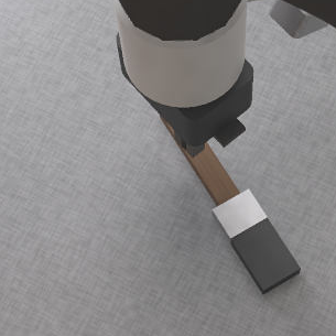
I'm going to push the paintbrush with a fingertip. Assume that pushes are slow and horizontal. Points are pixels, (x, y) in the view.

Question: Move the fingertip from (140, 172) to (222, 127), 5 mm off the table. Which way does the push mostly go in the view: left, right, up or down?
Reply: right

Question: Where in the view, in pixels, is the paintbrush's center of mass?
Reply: (228, 199)

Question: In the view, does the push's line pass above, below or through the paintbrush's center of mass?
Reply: Above it

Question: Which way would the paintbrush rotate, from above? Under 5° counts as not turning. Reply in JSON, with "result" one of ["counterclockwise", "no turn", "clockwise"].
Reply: {"result": "clockwise"}
